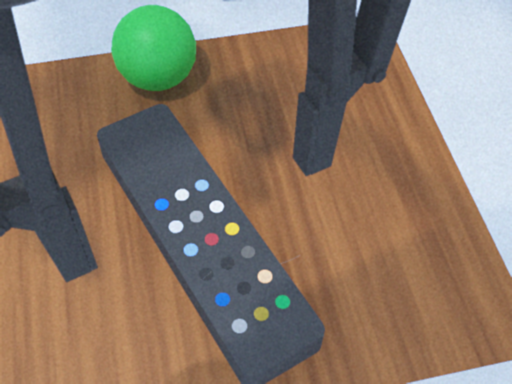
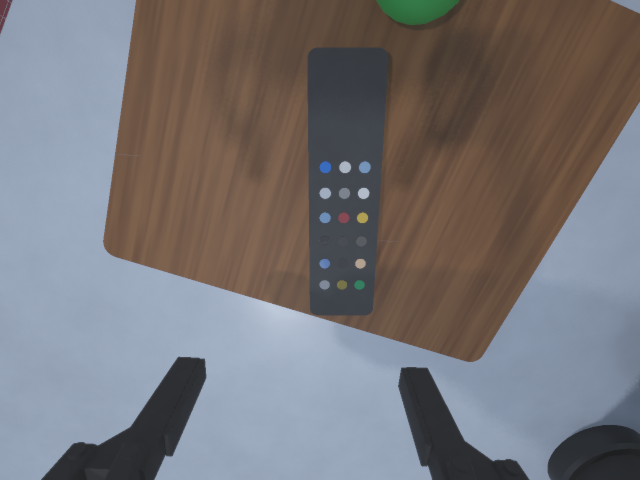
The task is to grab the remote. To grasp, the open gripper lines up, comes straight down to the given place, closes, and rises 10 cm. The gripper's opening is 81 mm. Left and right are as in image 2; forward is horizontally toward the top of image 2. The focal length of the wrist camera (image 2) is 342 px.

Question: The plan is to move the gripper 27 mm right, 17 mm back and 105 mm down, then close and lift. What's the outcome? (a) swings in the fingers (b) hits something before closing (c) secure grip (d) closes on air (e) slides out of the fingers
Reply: c
